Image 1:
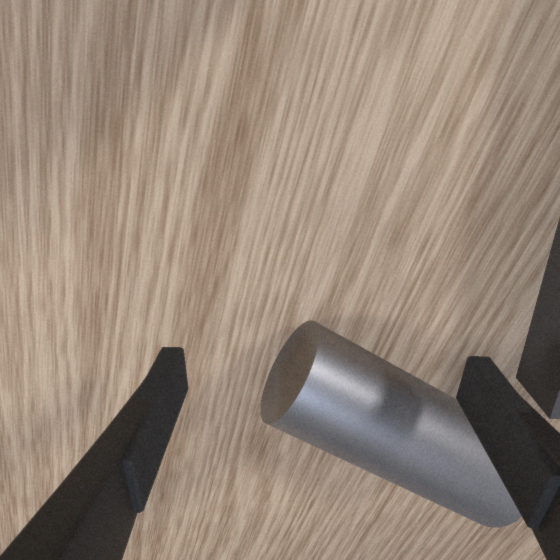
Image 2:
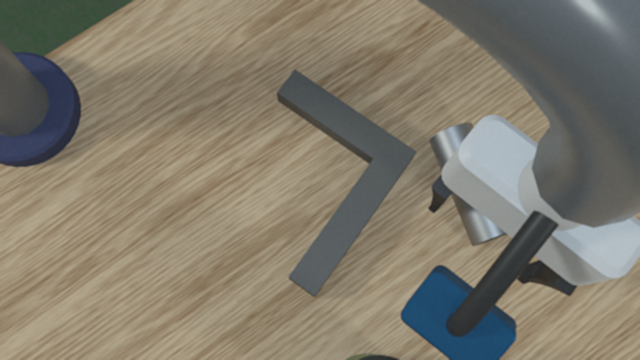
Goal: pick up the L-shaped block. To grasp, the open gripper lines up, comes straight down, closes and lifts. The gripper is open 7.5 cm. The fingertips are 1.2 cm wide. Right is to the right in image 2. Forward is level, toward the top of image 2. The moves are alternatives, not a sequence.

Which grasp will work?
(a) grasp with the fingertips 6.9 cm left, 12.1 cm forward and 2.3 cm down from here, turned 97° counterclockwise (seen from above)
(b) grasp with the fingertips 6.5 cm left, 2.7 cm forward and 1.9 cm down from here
(b)

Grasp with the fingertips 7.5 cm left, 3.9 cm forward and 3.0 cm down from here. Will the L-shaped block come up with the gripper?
Yes
